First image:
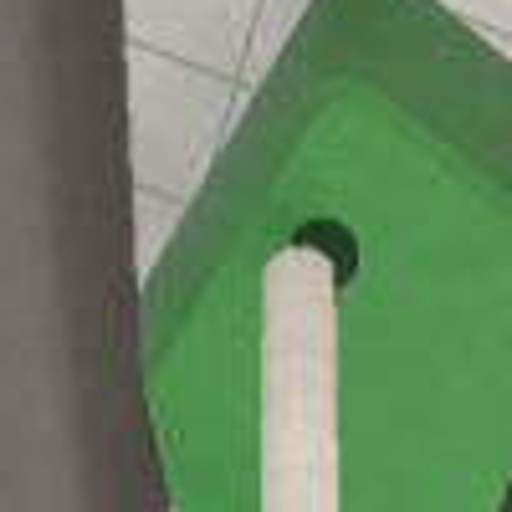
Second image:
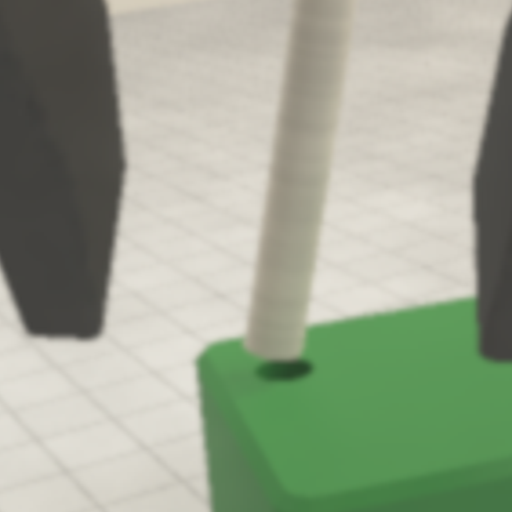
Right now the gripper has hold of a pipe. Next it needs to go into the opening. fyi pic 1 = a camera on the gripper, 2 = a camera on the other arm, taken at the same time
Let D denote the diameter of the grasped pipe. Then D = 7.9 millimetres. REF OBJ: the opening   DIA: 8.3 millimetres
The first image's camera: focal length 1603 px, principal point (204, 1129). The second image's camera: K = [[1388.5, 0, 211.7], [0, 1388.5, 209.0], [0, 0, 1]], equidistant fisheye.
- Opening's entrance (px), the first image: (322, 255)
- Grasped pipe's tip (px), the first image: (298, 279)
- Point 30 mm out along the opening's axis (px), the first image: (303, 394)
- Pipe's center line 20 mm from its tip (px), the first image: (298, 408)
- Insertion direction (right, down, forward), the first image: [0.11, -0.80, 0.59]
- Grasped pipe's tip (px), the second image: (273, 346)
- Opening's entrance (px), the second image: (284, 369)
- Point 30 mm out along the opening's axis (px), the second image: (266, 160)
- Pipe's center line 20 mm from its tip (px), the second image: (293, 210)
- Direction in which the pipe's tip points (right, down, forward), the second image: [-0.12, 0.92, 0.37]
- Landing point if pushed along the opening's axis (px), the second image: (275, 376)
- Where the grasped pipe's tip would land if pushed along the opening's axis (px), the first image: (301, 260)
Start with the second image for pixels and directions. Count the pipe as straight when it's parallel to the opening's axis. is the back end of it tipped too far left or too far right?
right
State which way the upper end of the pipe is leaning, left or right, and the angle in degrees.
Right, 12 degrees
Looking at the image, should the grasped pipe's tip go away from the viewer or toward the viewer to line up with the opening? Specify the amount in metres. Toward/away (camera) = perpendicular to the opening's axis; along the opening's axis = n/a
0.002 m away
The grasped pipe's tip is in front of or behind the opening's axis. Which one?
In front
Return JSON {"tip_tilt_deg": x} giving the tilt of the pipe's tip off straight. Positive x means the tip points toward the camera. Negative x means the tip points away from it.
{"tip_tilt_deg": -5}
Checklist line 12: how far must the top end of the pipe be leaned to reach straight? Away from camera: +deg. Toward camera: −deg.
5°
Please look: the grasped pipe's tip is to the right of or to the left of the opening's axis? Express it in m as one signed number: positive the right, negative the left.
-0.001
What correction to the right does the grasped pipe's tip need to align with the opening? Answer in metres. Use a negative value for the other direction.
+0.001
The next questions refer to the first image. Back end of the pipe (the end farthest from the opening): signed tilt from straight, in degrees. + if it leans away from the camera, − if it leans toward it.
12°
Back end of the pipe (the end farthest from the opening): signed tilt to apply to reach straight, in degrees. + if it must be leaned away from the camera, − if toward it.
-12°
